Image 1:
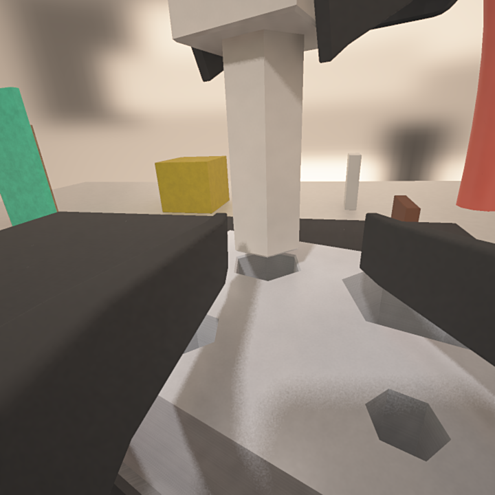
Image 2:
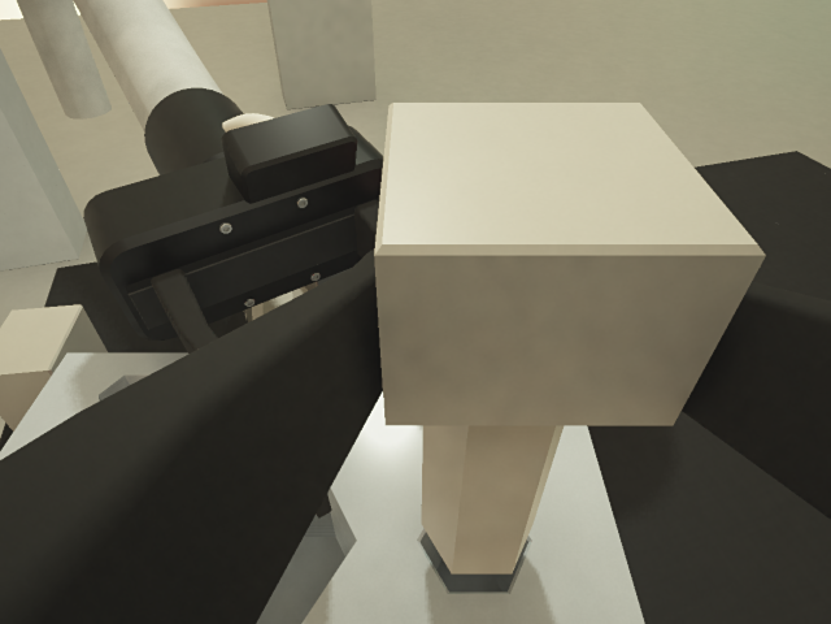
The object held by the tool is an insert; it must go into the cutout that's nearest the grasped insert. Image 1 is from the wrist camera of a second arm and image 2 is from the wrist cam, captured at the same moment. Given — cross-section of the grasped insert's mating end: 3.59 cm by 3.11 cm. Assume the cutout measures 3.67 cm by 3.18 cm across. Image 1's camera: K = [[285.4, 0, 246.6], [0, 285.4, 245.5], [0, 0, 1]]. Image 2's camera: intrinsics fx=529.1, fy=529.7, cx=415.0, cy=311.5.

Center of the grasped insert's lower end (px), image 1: (266, 244)
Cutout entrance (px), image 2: (474, 540)
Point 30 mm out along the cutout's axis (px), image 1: (265, 208)
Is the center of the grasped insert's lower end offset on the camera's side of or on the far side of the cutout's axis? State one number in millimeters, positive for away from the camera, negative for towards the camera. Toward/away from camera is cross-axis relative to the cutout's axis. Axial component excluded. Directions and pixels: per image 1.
+0.1
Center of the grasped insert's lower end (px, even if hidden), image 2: (477, 525)
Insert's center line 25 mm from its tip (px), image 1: (265, 196)
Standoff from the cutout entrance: 10.9 mm
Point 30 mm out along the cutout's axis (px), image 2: (481, 494)
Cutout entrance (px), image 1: (266, 263)
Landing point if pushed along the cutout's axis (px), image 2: (474, 540)
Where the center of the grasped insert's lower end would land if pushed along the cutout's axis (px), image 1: (266, 263)
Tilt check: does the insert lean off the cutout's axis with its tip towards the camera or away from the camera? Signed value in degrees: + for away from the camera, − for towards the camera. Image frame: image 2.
+0.3
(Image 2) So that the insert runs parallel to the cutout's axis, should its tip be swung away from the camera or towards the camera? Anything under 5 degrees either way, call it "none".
none
